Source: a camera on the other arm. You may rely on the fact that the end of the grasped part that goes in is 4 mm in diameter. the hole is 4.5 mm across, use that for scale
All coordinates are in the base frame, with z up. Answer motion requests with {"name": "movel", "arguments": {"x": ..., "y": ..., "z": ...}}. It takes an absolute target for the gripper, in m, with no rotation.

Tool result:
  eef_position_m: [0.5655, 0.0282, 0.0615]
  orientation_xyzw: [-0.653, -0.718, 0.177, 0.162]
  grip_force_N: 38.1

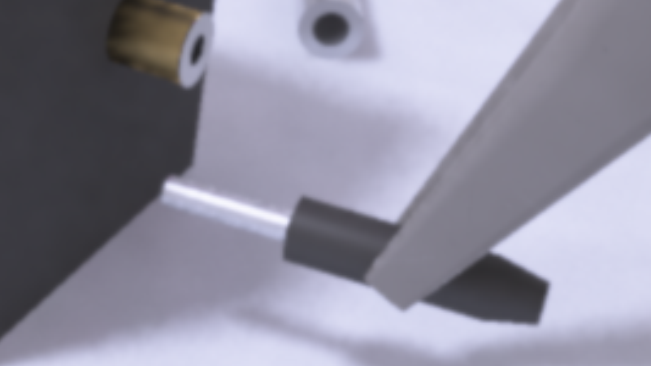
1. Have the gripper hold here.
{"name": "movel", "arguments": {"x": 0.5655, "y": 0.0282, "z": 0.0615}}
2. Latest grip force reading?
38.1 N
